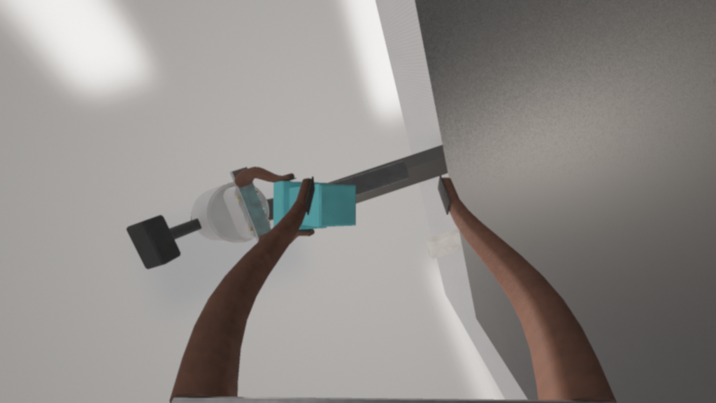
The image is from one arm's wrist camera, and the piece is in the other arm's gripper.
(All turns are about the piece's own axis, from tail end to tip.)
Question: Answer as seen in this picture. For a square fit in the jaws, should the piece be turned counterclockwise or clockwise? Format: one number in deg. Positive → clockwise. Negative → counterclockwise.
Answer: -21
